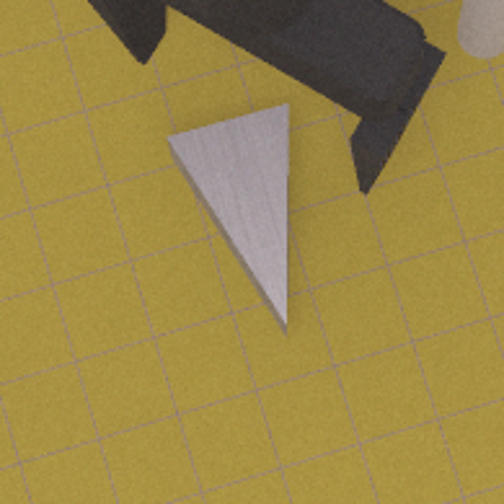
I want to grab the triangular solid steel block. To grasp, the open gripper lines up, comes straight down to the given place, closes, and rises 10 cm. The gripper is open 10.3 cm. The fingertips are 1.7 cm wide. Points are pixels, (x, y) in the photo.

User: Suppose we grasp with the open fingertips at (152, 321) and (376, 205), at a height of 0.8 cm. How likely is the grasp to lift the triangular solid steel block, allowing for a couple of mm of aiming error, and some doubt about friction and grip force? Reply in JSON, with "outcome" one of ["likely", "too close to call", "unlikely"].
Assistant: {"outcome": "too close to call"}
